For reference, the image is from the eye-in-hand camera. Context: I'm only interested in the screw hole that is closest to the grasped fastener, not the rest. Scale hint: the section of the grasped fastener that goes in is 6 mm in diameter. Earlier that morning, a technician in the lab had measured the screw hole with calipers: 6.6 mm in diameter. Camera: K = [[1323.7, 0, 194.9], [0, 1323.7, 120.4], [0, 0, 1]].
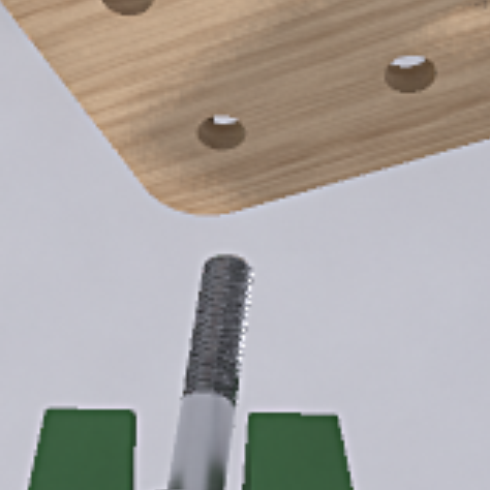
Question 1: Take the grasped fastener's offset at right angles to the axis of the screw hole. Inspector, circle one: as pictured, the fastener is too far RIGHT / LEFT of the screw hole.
Right

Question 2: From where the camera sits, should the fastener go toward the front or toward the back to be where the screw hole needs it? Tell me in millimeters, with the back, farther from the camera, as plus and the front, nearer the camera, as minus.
+6.5 mm

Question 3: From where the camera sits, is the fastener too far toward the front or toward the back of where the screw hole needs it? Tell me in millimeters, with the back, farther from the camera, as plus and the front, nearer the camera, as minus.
-6.5 mm

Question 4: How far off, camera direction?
6.5 mm too close to the camera.

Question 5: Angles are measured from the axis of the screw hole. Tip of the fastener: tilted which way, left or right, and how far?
6° to the right

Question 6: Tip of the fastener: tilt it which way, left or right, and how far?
6° to the left

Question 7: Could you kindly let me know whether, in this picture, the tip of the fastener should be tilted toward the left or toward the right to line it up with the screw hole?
The tip should be tilted toward the left.
